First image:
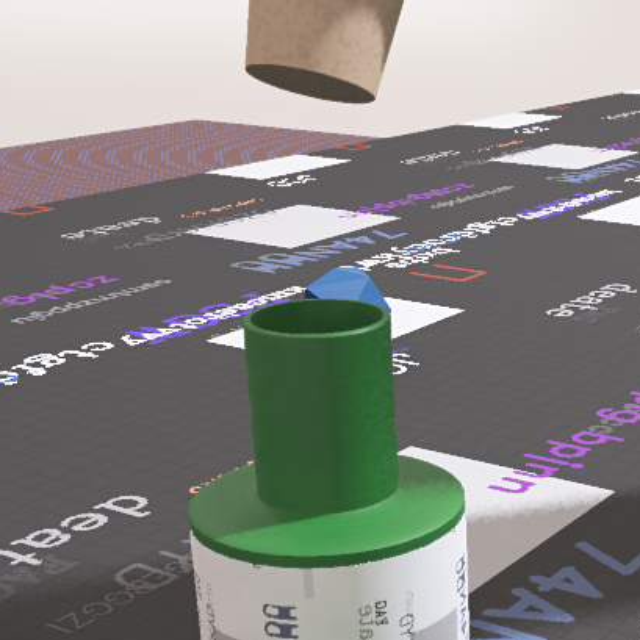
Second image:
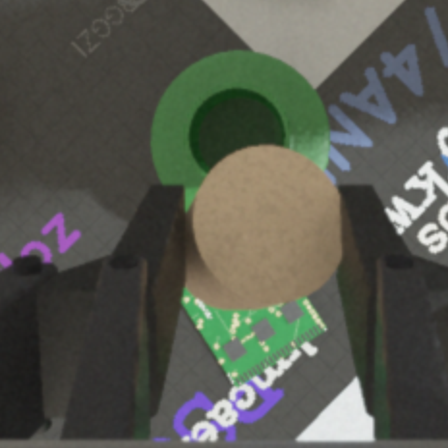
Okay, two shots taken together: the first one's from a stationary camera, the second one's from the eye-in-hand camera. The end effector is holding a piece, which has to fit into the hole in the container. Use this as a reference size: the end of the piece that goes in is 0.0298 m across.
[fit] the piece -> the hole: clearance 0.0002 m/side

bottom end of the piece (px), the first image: (310, 84)
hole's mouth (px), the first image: (317, 316)
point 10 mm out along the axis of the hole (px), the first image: (314, 273)
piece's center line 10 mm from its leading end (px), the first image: (319, 33)
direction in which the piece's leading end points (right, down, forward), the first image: [-0.18, 0.98, 0.03]
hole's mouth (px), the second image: (236, 136)
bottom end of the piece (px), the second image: (227, 256)
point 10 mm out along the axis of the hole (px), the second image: (236, 135)
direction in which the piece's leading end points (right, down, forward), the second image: [-0.25, 0.34, 0.91]
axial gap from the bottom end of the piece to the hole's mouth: 55 mm
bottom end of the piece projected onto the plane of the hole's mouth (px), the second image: (234, 235)
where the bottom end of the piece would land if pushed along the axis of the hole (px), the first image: (327, 353)
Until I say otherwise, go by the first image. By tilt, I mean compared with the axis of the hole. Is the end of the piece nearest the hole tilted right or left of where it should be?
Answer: left
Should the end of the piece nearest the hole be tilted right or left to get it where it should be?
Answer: right
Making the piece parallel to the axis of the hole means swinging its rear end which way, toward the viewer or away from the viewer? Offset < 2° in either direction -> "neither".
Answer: toward
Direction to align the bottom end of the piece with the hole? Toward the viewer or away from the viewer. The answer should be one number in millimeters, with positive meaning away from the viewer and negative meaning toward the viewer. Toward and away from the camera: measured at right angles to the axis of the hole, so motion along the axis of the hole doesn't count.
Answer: 31
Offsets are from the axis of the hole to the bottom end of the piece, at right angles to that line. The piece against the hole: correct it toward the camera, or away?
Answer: away
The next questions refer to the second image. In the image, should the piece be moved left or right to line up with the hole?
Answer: Right
